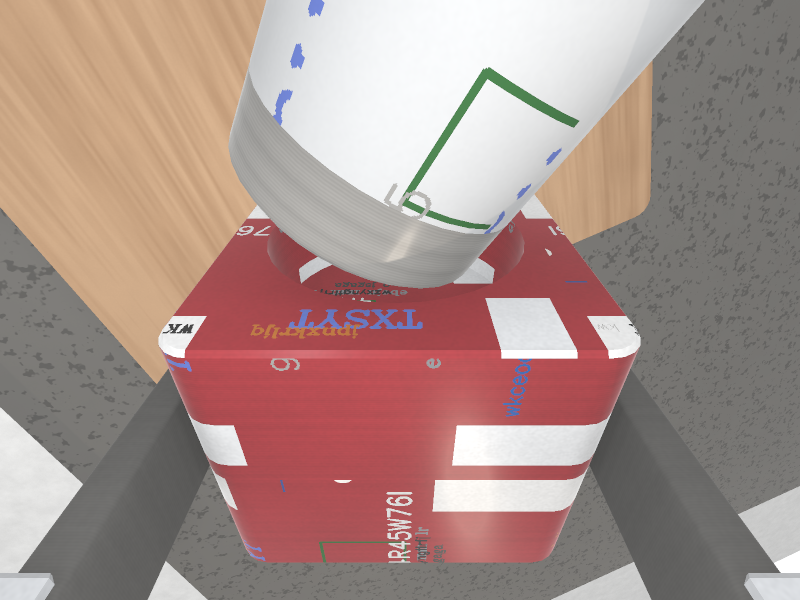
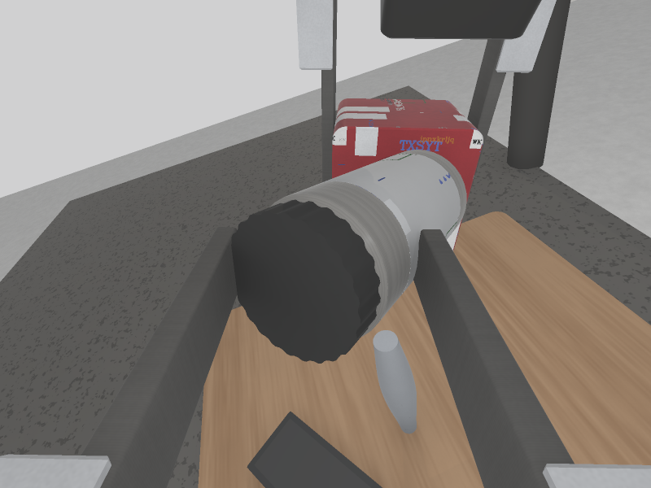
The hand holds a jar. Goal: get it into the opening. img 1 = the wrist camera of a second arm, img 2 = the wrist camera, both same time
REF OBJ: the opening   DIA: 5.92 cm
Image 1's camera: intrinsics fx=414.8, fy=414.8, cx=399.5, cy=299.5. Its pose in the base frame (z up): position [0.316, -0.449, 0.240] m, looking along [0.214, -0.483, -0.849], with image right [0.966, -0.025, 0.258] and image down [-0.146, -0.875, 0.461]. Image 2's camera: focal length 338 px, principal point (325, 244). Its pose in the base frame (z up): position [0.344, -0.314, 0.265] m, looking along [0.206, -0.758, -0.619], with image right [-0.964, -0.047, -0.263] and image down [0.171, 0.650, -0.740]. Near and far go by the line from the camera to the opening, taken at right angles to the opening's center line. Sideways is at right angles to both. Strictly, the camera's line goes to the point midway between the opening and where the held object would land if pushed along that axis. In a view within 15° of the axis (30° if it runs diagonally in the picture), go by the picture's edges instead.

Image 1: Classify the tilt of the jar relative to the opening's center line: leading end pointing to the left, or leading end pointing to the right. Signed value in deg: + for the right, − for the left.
-29
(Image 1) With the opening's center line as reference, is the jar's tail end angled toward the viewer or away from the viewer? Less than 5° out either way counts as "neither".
toward
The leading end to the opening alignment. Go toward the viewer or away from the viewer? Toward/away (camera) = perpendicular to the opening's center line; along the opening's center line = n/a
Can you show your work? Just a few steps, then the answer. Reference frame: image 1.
Image 1: leading end at (360, 196), opening at (396, 231)
Image 2: leading end at (417, 197), opening at (399, 202)
Let g be the gap along the axis, d the offset away from image 1's camera, and s the offset to the right in image 1
s ≈ -7.4 mm
In image 1 it looks 7.0 mm out along the axis: 0.91 g + 0.42 d + 0.02 s = 7.0
In image 2 it looks -0.3 mm out along the axis: 0.49 g + 0.84 d - 0.23 s = -0.3
Solving: g = 12.3 mm, d = -9.5 mm
So: away
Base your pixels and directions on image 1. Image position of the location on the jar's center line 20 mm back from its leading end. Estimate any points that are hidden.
(411, 106)
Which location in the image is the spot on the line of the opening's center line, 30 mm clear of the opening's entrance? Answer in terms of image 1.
(395, 91)
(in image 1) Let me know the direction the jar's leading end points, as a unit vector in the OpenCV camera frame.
[-0.49, 0.62, 0.61]
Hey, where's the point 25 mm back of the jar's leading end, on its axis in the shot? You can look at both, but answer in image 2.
(399, 210)
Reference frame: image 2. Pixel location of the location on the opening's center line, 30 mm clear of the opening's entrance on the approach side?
(406, 230)
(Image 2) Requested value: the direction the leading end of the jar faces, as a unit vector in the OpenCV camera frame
[0.55, -0.35, 0.76]
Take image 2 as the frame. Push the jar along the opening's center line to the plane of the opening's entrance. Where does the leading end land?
(414, 187)
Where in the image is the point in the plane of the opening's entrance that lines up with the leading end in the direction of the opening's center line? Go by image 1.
(363, 251)
